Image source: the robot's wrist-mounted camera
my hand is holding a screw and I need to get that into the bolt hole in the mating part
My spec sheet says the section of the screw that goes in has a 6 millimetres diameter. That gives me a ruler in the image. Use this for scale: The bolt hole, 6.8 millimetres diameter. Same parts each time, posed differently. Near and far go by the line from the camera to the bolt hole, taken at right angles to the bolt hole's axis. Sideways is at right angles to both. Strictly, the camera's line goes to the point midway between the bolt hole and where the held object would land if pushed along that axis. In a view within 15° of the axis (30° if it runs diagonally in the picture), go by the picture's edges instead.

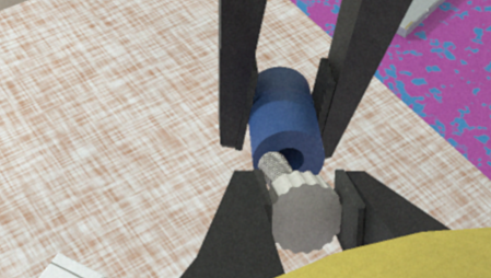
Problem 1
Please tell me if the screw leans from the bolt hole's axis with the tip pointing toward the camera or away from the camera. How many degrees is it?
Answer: away, 14°

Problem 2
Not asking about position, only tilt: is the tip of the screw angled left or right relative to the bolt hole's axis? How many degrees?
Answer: left, 10°

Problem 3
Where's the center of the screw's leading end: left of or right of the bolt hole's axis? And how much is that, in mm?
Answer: left, 3.6 mm
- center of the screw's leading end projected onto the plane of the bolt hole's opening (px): (270, 156)

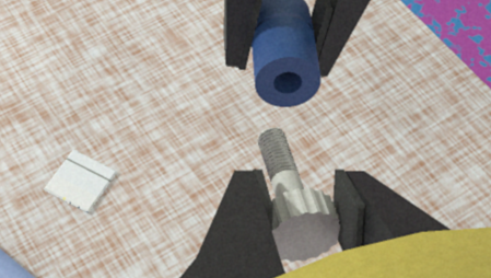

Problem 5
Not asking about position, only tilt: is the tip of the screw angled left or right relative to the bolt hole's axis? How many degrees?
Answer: left, 10°

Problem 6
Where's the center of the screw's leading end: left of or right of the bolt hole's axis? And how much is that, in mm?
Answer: left, 5.0 mm
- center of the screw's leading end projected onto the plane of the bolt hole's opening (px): (263, 56)

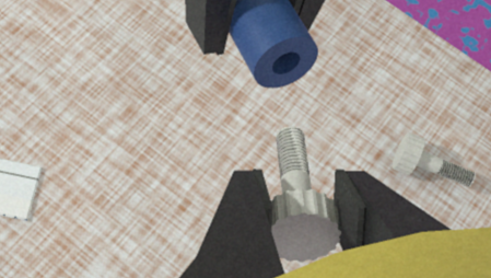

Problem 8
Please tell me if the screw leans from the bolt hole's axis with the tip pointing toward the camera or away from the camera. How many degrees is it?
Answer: away, 15°

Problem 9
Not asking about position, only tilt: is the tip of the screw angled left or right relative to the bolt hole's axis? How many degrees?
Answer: right, 15°

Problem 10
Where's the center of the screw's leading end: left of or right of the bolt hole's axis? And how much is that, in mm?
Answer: left, 7.0 mm
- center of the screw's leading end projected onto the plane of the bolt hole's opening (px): (254, 72)

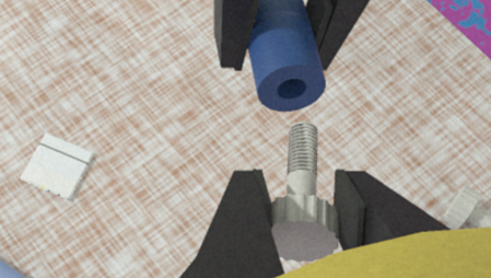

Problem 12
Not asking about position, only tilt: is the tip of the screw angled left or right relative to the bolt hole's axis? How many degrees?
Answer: right, 12°
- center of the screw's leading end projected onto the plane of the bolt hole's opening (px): (288, 68)

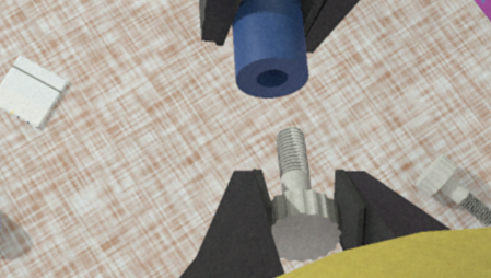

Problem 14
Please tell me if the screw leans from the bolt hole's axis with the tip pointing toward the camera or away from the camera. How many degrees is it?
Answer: away, 16°

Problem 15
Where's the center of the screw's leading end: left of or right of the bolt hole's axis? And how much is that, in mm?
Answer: right, 2.6 mm
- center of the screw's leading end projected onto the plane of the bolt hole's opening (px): (284, 84)

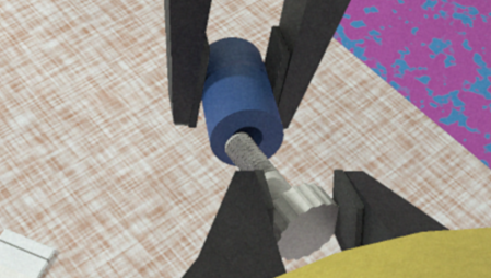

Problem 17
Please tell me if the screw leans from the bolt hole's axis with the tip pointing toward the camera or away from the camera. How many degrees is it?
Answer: toward, 7°

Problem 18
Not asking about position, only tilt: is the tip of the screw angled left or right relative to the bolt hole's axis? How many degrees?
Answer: left, 21°

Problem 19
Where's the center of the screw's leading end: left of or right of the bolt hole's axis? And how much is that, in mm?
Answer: left, 2.3 mm
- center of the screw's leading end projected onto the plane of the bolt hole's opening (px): (235, 140)

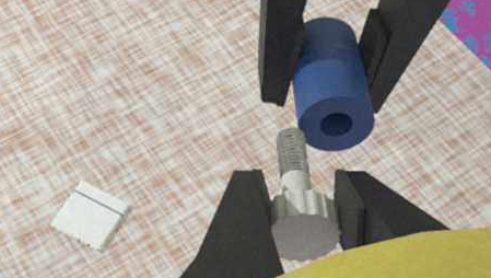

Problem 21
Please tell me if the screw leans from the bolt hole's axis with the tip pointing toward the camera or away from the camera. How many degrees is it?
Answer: 0°

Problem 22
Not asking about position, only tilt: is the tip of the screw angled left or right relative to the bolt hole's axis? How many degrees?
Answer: 0°

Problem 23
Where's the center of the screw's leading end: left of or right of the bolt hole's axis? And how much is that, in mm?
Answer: left, 9.7 mm
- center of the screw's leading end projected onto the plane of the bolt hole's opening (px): (289, 135)
